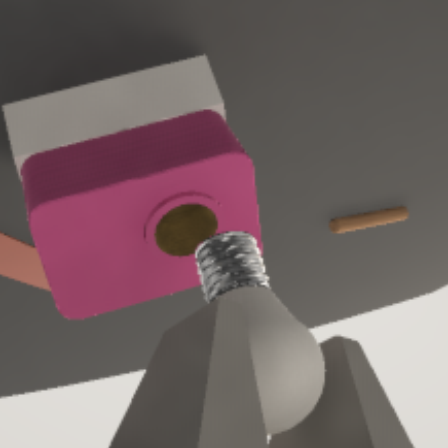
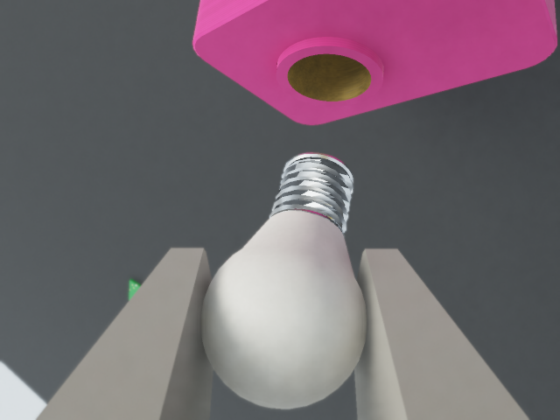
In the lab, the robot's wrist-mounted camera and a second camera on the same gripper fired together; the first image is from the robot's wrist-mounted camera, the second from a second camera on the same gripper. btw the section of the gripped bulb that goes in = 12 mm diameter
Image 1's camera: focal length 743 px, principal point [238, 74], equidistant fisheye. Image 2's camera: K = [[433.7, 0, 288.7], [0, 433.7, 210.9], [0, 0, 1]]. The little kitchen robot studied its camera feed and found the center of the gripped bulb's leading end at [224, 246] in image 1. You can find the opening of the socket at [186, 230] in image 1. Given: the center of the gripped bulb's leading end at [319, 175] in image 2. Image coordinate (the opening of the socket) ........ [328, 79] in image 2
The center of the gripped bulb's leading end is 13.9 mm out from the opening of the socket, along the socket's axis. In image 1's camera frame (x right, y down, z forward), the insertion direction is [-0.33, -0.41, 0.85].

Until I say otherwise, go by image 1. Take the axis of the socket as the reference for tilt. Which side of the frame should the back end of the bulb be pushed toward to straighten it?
Right

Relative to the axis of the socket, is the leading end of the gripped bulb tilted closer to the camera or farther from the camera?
Closer

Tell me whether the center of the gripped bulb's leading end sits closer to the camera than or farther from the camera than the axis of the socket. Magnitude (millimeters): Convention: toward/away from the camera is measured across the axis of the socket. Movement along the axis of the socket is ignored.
Closer, 4 mm

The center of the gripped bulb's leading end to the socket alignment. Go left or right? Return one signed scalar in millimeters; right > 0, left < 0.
-5
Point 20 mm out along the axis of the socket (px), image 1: [216, 294]
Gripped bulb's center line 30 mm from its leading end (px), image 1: [267, 395]
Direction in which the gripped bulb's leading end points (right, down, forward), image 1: [-0.24, -0.71, 0.66]
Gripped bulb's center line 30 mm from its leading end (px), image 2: [276, 351]
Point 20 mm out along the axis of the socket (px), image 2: [318, 198]
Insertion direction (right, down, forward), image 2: [0.10, -0.96, 0.27]
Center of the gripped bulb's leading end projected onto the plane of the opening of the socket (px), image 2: [325, 101]
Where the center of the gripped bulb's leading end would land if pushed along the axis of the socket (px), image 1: [202, 204]
